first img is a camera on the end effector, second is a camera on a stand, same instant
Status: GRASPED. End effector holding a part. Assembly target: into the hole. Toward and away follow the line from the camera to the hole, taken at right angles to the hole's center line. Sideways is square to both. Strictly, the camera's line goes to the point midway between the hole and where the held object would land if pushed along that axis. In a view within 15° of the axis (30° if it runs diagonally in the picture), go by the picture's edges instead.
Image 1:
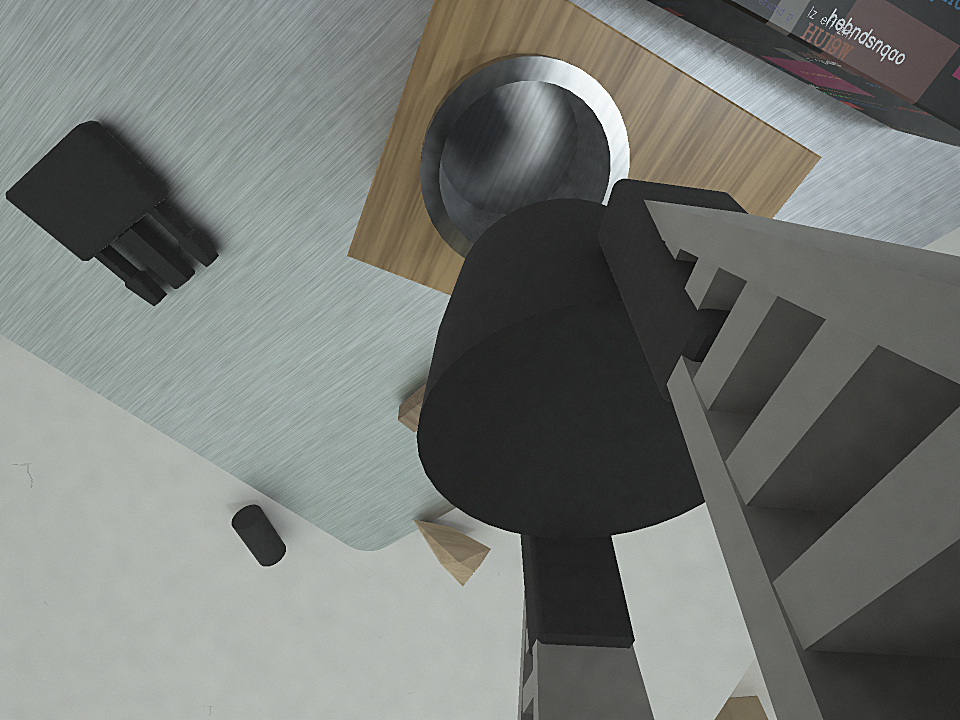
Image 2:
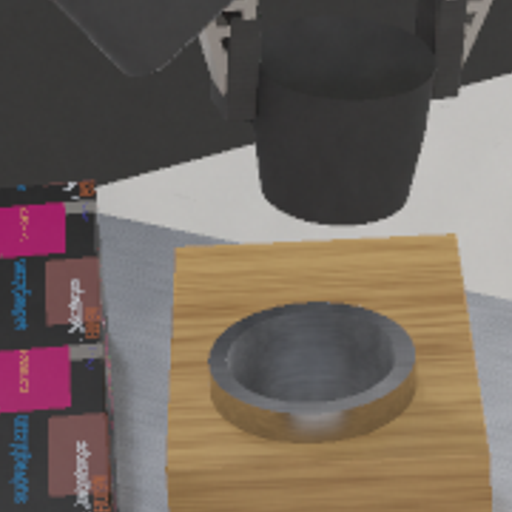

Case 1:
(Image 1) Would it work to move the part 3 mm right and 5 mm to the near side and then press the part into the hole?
Not yet. Tilt the part's back end 5.4 degrees right and 2.7 degrees to the near side, pivoting on its leading end. Then make that move, and push it straight in.
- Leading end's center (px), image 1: (556, 294)
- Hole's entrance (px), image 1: (525, 178)
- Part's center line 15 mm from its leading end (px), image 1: (572, 367)
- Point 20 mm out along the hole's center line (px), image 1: (544, 215)
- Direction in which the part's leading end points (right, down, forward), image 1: [-0.01, -0.64, 0.77]
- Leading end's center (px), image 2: (334, 188)
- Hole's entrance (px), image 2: (311, 355)
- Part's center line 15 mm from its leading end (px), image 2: (339, 114)
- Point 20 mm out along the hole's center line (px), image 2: (306, 260)
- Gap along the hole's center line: 33 mm
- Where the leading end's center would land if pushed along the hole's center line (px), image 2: (342, 347)
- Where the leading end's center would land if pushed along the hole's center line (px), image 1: (522, 212)
